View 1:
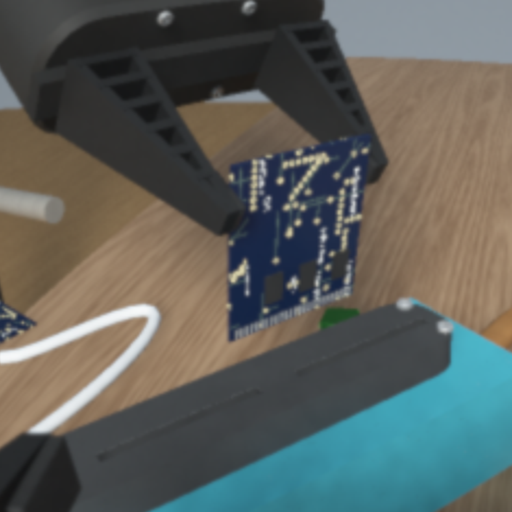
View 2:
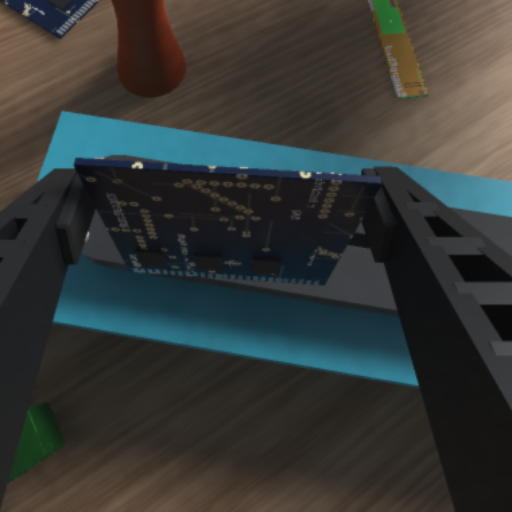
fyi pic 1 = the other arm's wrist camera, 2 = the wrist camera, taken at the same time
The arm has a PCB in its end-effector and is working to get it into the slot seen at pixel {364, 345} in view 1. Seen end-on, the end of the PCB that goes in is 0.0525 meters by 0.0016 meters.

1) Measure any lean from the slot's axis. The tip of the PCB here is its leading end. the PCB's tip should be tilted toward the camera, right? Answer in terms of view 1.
yes
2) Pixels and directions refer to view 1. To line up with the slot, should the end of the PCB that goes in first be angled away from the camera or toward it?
toward
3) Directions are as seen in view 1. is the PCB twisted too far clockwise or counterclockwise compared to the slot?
counterclockwise
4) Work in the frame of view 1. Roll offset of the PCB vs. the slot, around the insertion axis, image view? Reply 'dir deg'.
ccw 5
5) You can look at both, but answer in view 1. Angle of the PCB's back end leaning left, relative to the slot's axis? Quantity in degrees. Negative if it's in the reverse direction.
-7
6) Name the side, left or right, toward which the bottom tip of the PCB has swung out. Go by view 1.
left
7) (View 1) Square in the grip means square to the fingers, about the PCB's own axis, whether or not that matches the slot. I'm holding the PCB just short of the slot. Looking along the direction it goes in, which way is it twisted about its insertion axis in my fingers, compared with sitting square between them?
Clockwise
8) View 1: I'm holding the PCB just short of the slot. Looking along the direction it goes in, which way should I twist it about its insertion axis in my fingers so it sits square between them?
Counterclockwise
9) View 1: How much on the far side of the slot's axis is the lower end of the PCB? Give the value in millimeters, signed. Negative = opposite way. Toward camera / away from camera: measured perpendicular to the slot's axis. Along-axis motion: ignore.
6
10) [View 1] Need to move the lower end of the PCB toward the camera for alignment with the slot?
yes
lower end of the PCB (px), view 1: (292, 316)
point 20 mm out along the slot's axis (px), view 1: (363, 291)
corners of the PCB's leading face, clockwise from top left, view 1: (228, 340), (348, 292), (351, 294), (231, 342)
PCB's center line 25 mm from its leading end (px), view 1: (297, 250)
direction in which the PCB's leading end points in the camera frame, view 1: [-0.15, 0.81, 0.57]
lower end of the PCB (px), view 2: (226, 275)
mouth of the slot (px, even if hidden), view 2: (181, 210)
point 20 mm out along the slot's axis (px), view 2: (177, 190)
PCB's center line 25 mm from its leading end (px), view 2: (226, 243)
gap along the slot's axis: 9 mm
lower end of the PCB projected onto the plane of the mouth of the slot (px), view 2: (225, 280)
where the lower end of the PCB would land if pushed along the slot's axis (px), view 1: (294, 340)
